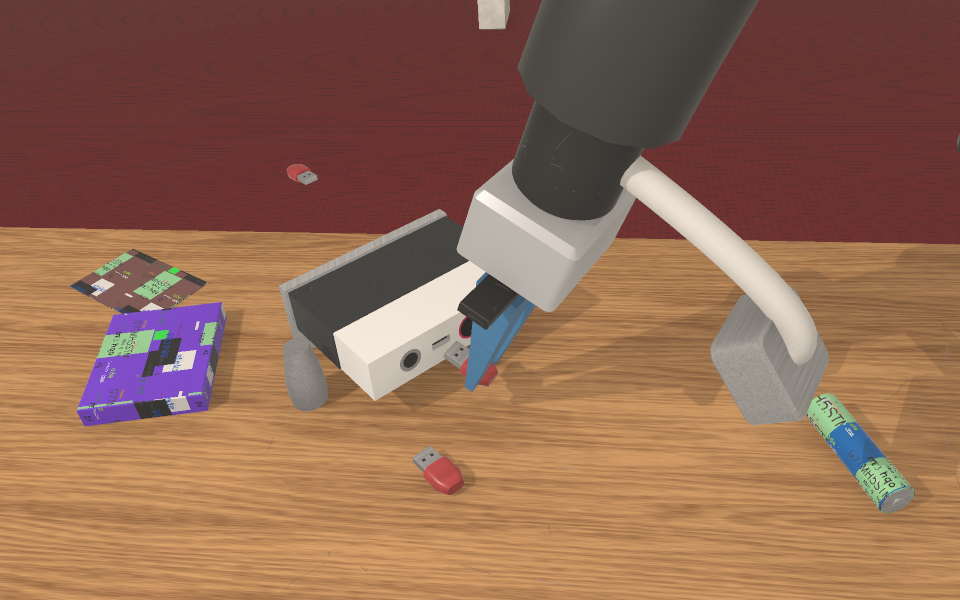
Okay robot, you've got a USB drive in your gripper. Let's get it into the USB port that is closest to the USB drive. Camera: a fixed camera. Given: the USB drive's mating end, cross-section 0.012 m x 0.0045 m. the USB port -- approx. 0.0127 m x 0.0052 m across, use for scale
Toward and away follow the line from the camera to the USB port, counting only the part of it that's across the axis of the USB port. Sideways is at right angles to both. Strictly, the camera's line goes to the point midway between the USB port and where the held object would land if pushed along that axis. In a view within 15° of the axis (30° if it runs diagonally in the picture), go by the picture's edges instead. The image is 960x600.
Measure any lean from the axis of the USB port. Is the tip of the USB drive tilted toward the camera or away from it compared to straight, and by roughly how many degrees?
Toward the camera, 26.4°
